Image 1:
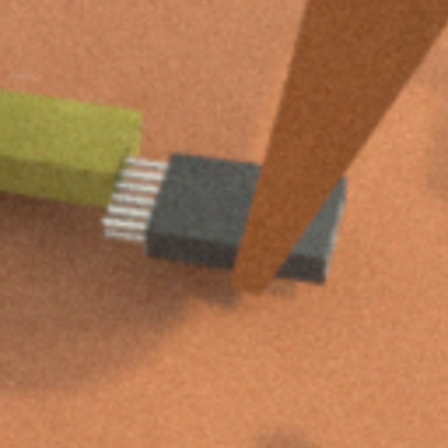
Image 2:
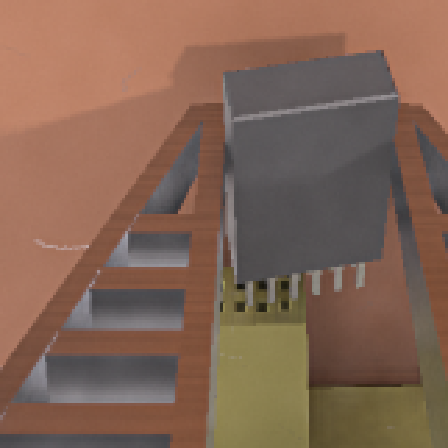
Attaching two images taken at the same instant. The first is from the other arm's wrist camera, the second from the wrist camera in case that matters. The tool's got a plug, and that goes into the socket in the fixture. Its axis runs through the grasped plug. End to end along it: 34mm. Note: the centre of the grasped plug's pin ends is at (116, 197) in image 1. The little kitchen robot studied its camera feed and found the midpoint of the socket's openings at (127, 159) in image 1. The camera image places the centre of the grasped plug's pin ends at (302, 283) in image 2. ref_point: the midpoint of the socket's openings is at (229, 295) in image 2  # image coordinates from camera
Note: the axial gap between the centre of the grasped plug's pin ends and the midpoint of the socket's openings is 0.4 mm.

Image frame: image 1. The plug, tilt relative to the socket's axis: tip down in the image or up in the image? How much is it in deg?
Down, 1°
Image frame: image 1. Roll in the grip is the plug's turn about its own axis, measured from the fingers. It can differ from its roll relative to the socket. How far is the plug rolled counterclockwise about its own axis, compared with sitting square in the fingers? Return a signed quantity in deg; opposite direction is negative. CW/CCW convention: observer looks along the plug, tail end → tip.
+10
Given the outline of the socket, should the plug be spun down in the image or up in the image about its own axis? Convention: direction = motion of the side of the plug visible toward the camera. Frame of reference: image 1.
Up
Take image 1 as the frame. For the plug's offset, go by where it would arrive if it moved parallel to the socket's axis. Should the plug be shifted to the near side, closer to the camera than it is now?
No
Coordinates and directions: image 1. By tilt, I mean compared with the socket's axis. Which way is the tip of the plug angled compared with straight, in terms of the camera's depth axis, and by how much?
Away from the camera, 4°
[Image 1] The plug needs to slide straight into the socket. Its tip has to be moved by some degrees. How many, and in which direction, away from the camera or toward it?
4 degrees, toward the camera.
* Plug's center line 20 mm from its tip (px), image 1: (242, 216)
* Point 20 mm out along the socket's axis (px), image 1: (251, 180)
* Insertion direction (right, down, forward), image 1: [-0.96, -0.20, 0.21]
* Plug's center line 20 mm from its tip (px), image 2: (306, 174)
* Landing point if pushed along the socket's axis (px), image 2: (302, 285)
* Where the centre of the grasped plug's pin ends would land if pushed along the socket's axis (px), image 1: (113, 197)
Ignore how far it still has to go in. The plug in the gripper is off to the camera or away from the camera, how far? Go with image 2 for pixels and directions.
Away from the camera, 1 mm.
